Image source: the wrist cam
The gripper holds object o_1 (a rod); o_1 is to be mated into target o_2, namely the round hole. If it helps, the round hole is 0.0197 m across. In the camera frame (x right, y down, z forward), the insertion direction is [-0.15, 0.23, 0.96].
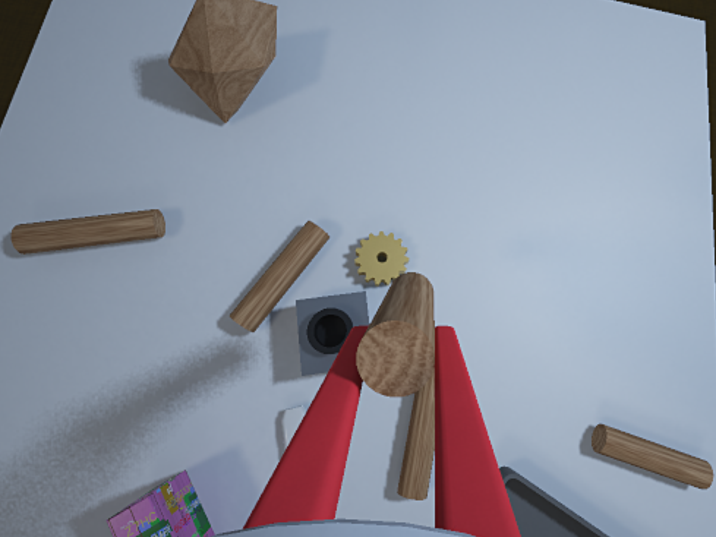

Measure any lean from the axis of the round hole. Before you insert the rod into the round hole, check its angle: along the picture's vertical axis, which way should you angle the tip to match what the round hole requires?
Down

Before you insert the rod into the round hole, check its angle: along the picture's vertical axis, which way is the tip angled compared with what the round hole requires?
Up

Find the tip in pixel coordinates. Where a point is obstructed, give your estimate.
(411, 294)

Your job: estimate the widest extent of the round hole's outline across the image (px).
34

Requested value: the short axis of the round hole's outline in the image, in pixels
32

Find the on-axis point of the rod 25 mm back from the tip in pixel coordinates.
(408, 307)

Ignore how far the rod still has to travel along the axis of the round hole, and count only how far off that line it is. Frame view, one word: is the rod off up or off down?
up

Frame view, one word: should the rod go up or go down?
down

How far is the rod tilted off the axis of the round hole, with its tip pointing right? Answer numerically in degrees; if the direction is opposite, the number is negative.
8

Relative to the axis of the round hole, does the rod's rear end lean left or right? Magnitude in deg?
8° left

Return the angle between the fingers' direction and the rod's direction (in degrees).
19

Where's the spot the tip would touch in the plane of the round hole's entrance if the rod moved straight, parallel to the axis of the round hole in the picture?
(396, 310)

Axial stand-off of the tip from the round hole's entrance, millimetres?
Unclear when looking along the axis: roughly 89 to 118 mm. A look from the side would settle it.

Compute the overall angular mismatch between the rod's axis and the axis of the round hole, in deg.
19
